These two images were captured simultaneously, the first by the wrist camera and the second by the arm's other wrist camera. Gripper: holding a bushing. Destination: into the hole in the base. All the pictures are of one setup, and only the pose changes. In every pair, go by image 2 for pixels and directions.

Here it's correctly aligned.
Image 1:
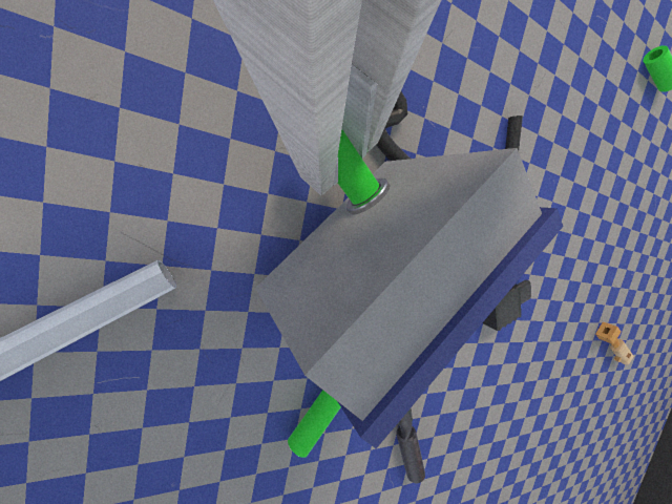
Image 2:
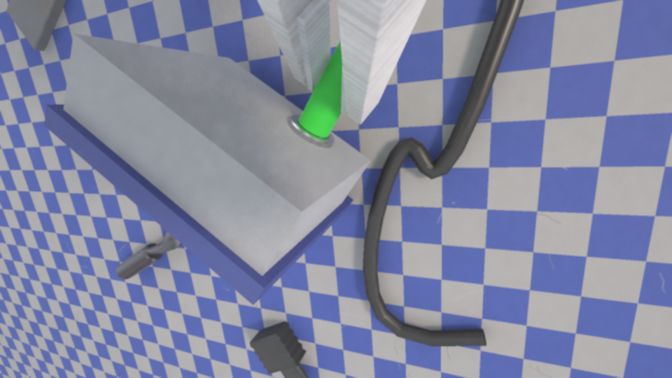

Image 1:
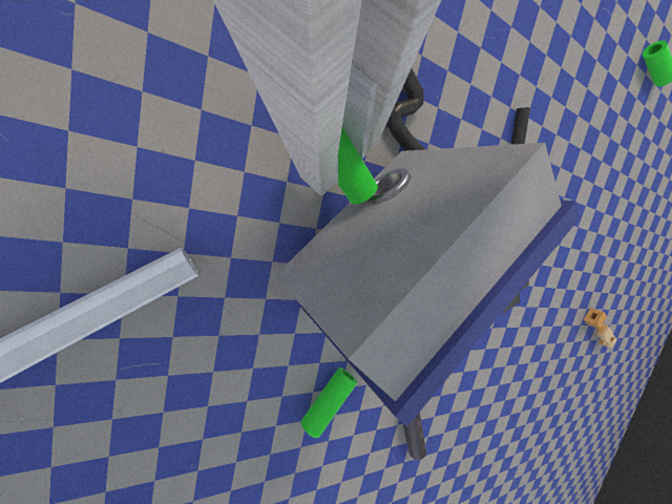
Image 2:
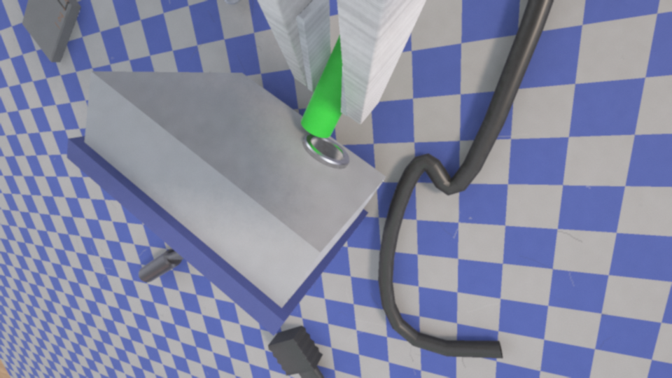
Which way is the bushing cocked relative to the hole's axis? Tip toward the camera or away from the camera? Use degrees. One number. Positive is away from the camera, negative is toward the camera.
4
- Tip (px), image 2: [316, 128]
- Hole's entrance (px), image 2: [328, 148]
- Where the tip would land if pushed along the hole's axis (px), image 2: [313, 133]
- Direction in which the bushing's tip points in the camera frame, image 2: [-0.44, 0.72, 0.54]
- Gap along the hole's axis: 2 mm

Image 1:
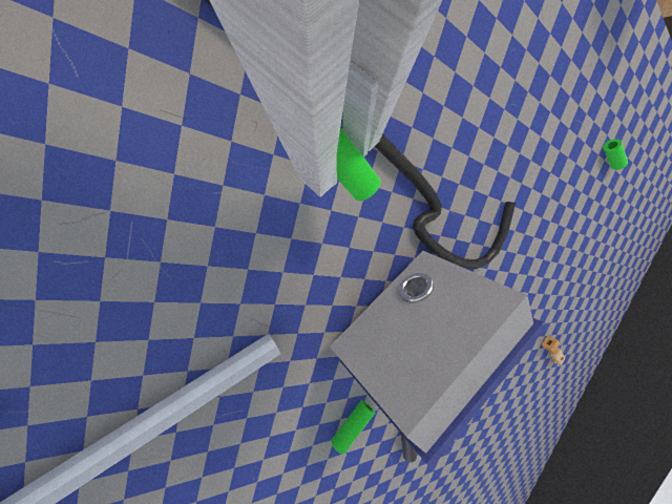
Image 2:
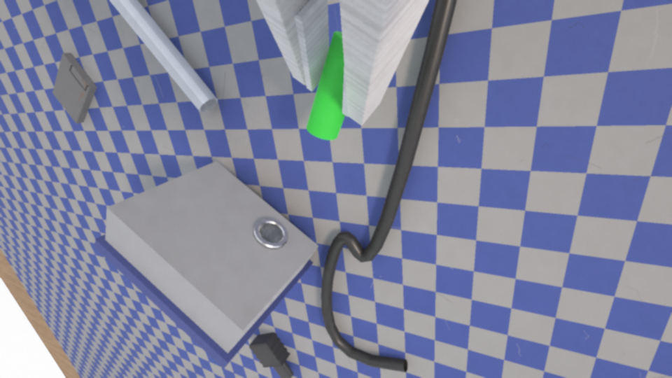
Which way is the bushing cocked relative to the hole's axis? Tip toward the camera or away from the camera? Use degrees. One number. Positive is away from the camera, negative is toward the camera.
-2
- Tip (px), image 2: [322, 131]
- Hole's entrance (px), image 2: [271, 231]
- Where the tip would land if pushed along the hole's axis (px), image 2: [264, 238]
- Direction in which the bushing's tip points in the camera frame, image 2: [-0.31, 0.77, 0.55]
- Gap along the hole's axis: 63 mm
